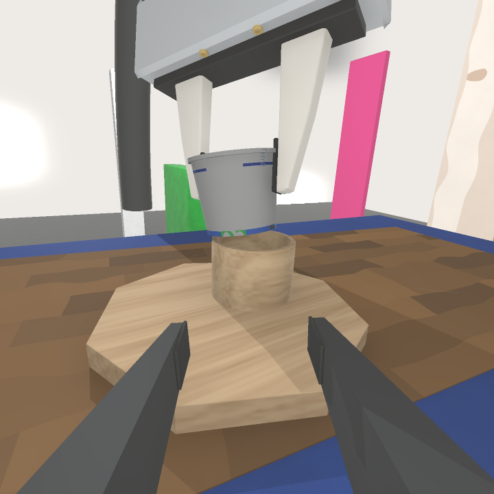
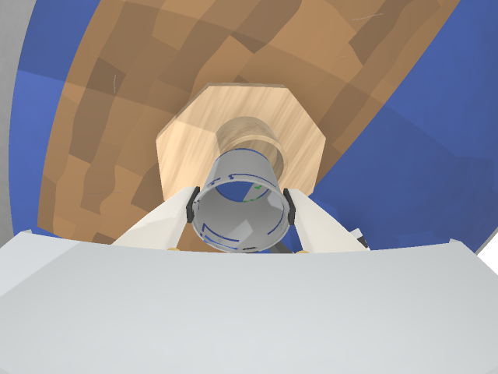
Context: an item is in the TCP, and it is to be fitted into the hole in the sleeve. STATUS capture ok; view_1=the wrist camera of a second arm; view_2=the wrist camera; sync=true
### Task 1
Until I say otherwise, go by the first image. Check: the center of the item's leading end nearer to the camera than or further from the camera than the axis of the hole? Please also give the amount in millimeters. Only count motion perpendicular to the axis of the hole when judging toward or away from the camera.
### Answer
Further, 2 mm

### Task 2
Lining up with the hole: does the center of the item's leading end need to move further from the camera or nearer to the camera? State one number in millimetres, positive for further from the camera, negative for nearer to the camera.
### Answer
-2

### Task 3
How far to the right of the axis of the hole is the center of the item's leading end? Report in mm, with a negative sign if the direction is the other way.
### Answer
-7

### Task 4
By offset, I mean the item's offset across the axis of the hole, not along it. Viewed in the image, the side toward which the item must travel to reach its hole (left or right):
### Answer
Right

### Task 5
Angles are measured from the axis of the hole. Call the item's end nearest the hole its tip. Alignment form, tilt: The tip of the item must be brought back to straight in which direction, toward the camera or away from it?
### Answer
The tip must be brought back 6° away from the camera.

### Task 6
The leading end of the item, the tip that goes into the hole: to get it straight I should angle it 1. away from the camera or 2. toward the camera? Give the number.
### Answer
1

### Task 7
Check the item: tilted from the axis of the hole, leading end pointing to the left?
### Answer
No

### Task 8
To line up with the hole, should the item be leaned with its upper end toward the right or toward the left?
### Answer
Its upper end should be leaned toward the right.
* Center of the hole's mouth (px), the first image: (253, 238)
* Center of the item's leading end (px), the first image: (241, 229)
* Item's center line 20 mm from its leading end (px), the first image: (238, 193)
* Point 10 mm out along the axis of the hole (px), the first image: (254, 220)
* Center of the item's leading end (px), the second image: (242, 176)
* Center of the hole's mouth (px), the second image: (252, 169)
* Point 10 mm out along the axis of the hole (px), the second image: (255, 178)
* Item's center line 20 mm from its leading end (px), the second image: (241, 196)
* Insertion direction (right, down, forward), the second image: [-0.18, -0.58, 0.80]
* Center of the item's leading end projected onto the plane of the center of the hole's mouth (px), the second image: (241, 172)
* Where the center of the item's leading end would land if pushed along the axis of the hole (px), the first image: (241, 236)

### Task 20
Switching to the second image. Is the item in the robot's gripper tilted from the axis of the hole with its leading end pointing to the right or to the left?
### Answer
Right

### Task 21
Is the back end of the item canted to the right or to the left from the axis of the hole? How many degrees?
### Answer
Left, 10°
